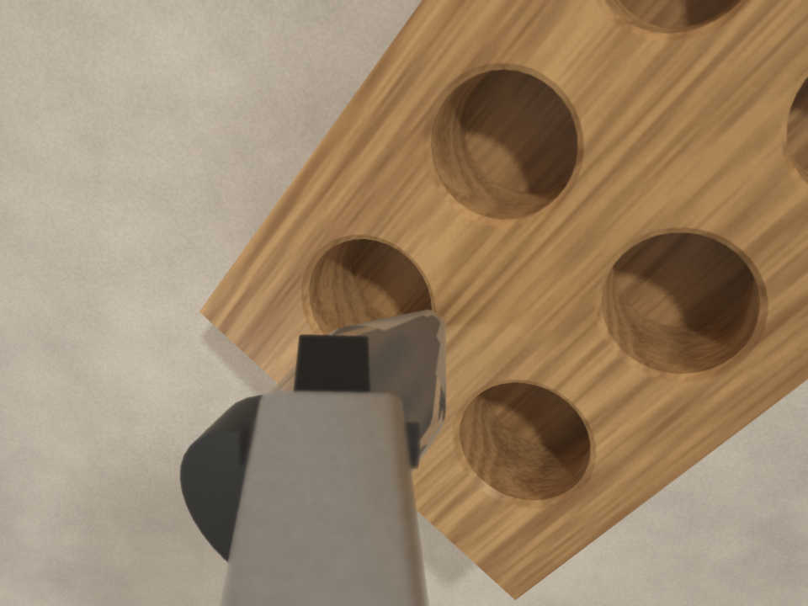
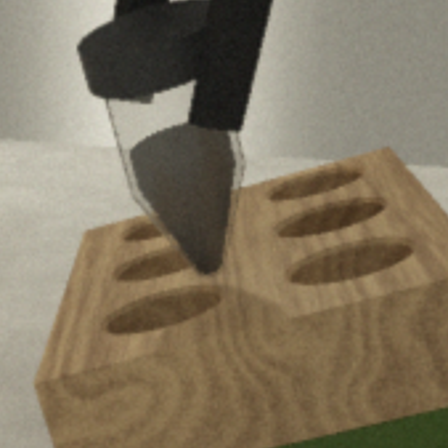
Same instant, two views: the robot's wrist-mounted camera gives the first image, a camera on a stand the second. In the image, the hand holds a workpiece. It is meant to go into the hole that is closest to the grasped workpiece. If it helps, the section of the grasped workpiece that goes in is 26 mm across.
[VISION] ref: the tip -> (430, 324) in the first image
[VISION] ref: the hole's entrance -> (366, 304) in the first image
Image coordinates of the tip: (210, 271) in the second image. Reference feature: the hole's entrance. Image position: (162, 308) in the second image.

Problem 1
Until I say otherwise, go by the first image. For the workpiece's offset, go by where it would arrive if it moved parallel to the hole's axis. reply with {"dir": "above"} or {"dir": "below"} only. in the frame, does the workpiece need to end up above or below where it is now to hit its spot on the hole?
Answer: {"dir": "above"}
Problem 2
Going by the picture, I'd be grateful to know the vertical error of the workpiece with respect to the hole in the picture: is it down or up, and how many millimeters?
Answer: Down, 1.1 mm
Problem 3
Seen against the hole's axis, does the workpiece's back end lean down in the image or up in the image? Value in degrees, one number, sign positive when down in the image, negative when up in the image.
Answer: 9
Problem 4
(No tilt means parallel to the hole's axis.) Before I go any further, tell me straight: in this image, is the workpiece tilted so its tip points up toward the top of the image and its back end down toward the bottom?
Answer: Yes
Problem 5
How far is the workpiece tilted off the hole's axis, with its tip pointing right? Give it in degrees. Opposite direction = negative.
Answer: 6
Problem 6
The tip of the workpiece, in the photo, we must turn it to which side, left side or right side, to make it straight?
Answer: left
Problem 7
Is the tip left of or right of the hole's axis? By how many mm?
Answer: 14.8 mm right
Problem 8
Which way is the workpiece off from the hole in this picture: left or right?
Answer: right
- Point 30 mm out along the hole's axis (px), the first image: (302, 363)
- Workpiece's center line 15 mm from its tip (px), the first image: (397, 364)
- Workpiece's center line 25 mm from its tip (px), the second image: (185, 171)
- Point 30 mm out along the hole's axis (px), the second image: (127, 180)
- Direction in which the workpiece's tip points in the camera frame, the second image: [0.28, 0.79, 0.54]
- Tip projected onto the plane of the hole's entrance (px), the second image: (214, 284)
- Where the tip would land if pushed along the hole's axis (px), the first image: (435, 318)
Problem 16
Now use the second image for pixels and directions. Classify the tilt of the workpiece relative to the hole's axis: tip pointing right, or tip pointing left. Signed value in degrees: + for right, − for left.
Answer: 0
